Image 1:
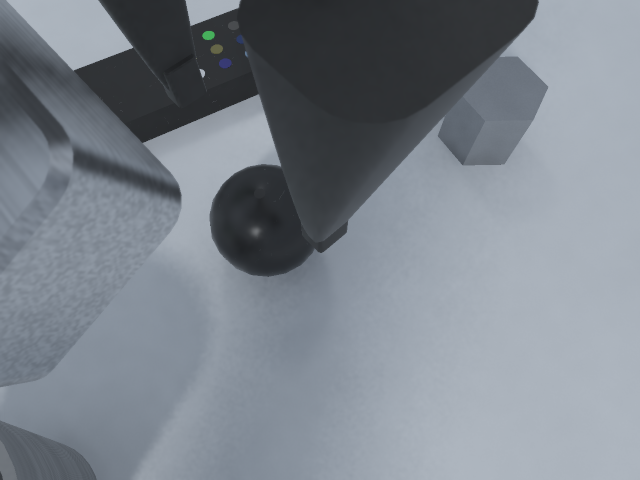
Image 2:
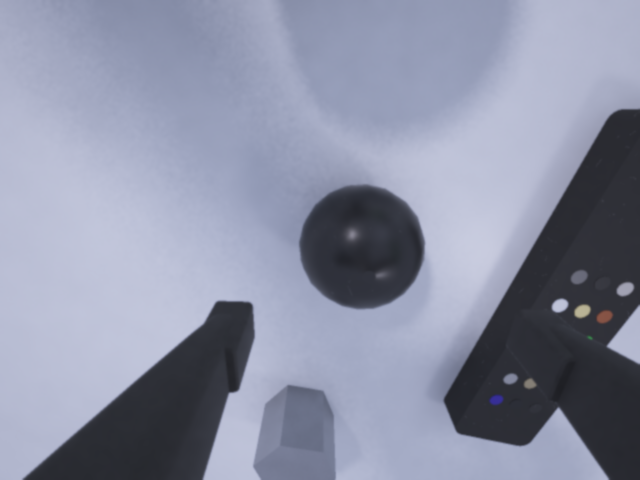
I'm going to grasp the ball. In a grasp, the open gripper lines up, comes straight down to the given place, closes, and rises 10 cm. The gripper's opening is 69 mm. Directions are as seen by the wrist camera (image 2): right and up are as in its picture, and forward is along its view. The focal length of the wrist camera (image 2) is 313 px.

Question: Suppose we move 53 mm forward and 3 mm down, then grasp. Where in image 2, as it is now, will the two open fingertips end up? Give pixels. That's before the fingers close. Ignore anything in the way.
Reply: [278, 295] and [435, 299]

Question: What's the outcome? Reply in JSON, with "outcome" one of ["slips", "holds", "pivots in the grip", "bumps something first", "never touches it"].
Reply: {"outcome": "slips"}

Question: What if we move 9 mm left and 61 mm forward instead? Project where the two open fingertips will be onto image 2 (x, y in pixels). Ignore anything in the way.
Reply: [262, 286] and [411, 291]

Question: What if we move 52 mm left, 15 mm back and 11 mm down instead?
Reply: [3, 386] and [316, 395]

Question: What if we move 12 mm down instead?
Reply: [254, 366] and [509, 373]
